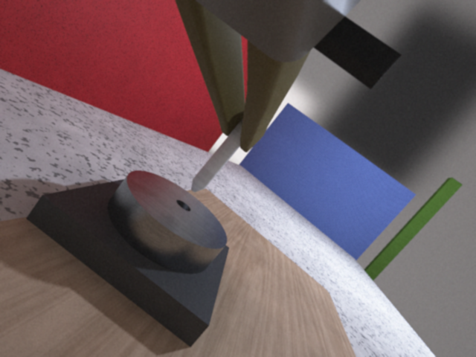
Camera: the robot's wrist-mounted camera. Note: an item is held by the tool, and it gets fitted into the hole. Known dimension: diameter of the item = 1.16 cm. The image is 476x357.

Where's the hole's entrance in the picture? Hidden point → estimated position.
(183, 205)
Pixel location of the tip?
(193, 190)
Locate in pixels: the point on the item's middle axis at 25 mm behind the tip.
(214, 165)
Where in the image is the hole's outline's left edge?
(176, 200)
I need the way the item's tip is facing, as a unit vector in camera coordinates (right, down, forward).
[-0.64, 0.75, 0.14]
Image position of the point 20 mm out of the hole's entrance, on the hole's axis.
(199, 185)
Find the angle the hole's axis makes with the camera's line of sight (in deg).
71.2
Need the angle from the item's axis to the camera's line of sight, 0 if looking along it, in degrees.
73.2
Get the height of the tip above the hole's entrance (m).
0.014
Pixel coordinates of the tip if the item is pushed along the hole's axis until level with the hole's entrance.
(181, 205)
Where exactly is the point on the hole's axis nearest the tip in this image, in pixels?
(194, 190)
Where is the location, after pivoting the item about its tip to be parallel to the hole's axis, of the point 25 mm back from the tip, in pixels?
(213, 164)
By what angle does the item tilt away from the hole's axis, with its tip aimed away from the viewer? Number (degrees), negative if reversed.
+1.9
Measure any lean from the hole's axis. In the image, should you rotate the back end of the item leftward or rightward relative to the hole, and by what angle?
Leftward, 1.9°
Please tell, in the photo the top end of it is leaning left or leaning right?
right
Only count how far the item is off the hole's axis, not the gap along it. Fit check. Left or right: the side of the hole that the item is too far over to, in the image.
Left
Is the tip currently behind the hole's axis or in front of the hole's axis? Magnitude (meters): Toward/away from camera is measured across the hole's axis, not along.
Can't tell exactly from this view: probably between 0.008 m in front and 0.003 m behind. A closer look or another angle would help.
